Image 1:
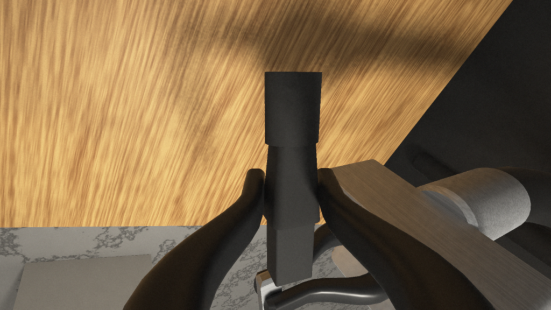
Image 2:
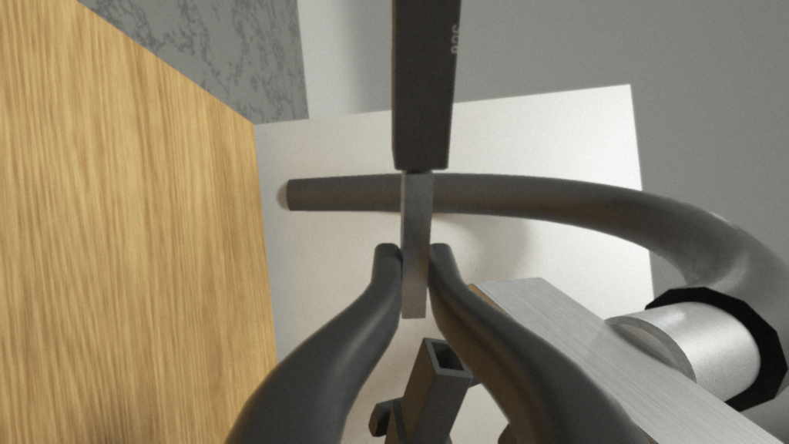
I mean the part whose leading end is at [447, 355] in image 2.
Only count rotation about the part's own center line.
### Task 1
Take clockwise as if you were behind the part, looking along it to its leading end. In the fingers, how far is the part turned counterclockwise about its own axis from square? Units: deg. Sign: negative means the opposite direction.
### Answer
20.5
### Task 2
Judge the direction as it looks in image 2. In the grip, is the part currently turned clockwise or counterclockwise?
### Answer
Clockwise
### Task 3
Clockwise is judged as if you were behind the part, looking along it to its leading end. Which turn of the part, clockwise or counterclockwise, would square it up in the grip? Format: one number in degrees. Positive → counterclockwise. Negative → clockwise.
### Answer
-20.5
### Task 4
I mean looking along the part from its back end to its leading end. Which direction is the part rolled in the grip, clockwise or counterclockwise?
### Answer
Counterclockwise
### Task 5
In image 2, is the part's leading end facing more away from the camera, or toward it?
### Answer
Toward
